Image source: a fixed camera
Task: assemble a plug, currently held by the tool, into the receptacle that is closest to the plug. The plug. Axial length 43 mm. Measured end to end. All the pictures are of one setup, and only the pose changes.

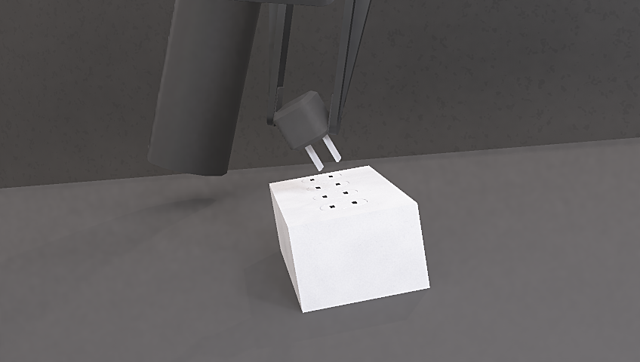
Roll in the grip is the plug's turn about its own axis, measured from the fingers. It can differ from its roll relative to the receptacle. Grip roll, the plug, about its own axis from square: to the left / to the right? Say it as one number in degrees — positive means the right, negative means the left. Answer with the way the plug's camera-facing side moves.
-2
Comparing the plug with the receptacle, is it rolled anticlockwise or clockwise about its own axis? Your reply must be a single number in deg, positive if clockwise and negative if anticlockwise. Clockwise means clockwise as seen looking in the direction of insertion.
25
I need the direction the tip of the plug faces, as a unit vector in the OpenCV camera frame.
[0.51, 0.84, 0.19]

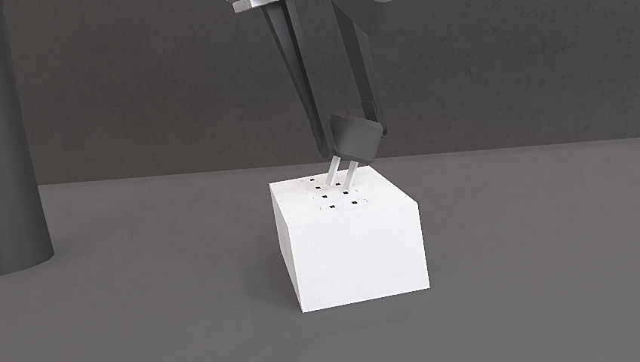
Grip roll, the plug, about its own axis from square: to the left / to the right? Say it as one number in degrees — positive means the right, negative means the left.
-3
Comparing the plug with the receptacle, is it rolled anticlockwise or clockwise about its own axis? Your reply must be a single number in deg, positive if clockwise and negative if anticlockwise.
-22
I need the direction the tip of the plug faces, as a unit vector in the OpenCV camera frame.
[-0.28, 0.96, 0.08]

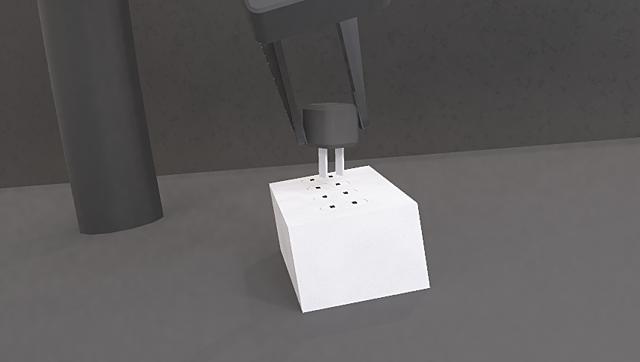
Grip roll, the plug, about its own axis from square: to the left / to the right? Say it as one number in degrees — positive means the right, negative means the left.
31
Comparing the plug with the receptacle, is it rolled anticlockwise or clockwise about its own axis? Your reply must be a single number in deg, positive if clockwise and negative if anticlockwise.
-31
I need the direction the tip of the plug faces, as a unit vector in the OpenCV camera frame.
[0.02, 0.99, 0.14]

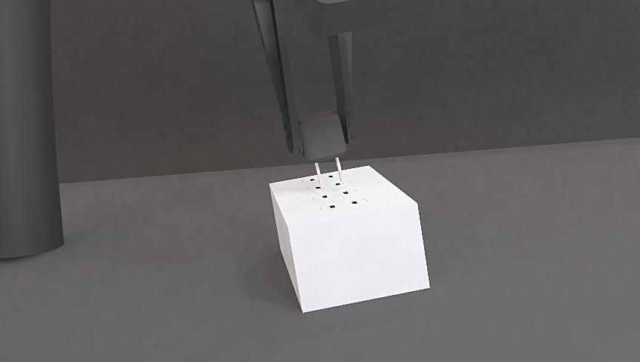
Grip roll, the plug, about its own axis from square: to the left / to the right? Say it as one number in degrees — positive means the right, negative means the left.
-15
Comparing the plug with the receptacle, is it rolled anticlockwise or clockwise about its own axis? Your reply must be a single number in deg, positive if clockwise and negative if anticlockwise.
1
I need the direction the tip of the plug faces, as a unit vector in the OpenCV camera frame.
[0.23, 0.95, 0.21]

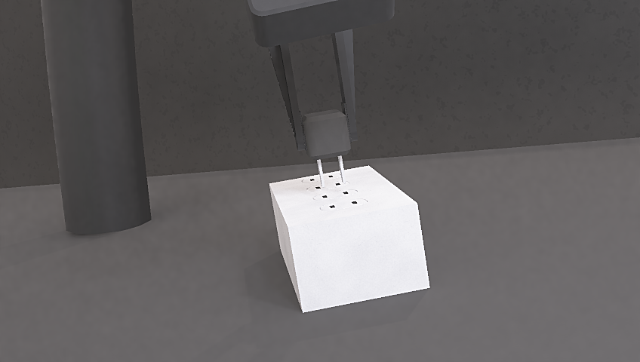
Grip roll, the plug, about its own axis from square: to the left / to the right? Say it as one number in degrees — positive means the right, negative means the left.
0
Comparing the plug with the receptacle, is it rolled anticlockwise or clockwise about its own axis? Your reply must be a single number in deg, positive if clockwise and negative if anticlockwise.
0
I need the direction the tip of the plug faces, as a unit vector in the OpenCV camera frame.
[0.16, 0.97, 0.16]
